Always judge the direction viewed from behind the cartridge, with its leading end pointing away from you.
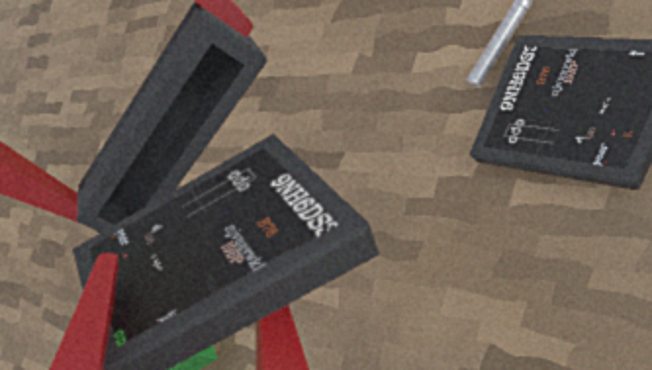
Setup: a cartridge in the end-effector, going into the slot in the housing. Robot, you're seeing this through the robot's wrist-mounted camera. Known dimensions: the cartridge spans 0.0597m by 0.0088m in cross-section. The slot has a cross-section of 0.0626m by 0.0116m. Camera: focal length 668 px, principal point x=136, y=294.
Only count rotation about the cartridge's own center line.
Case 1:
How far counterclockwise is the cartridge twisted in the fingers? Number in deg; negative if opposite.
28
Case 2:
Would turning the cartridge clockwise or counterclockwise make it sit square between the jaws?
Clockwise
